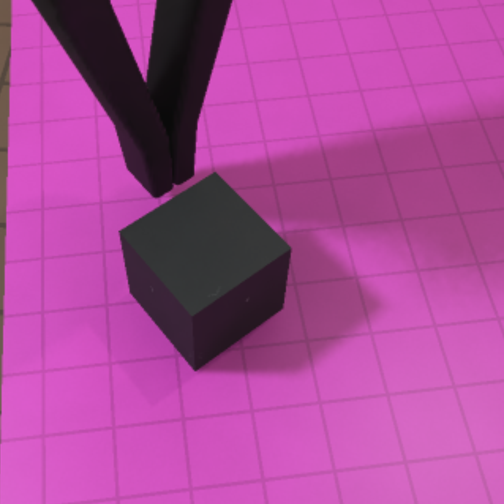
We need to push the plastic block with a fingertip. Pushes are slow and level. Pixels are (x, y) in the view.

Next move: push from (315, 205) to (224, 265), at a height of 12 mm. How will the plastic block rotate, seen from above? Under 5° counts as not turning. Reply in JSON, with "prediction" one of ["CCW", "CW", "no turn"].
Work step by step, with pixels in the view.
In the view, it goes mostly left.
The center of mass is at (205, 271). Projected to the push's height, it's at (205, 278).
The push's line passes through the center of mass.
Pushing left, through the center of mass, slides it with almost no turn.
Answer: {"prediction": "no turn"}
